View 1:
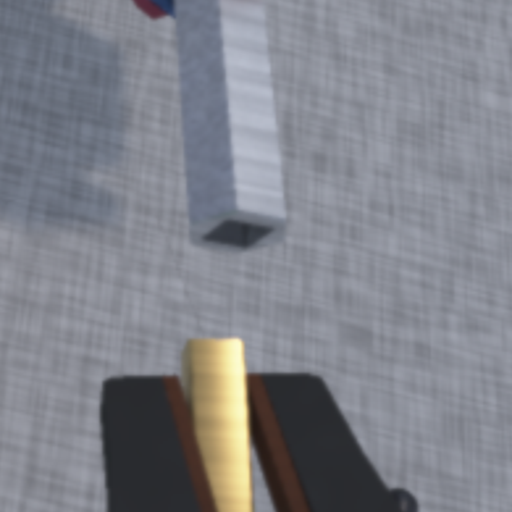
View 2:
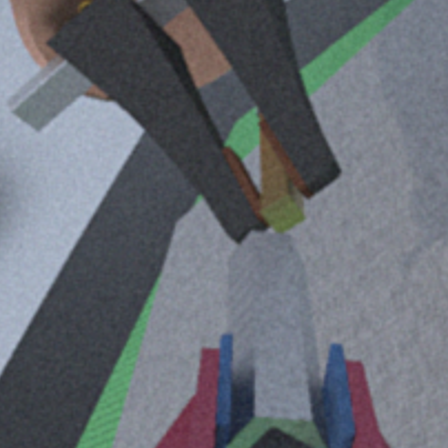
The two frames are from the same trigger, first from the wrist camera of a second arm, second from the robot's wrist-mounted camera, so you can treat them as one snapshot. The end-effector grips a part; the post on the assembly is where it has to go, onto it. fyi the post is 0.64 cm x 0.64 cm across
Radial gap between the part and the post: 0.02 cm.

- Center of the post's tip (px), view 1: (211, 348)
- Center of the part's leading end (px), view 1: (237, 234)
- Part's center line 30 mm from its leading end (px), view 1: (219, 23)
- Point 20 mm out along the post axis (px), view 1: (203, 190)
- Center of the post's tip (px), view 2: (283, 215)
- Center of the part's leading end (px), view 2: (267, 261)
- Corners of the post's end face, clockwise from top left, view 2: (259, 211), (288, 193), (306, 219), (278, 236)
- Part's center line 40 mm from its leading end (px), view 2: (275, 409)
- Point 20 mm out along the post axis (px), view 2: (287, 268)
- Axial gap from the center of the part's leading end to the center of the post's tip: 14.4 mm
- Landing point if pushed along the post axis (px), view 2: (265, 224)
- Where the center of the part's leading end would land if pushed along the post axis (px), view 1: (244, 349)
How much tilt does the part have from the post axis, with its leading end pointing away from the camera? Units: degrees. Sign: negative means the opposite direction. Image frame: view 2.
1
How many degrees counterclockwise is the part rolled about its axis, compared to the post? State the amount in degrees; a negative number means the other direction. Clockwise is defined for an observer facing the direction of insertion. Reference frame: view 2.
20
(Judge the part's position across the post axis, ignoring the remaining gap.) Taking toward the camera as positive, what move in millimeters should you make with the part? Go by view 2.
1.7 mm
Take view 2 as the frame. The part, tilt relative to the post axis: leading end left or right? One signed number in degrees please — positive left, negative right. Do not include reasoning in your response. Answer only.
1
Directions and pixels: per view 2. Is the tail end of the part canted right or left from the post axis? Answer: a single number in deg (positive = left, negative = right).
-1
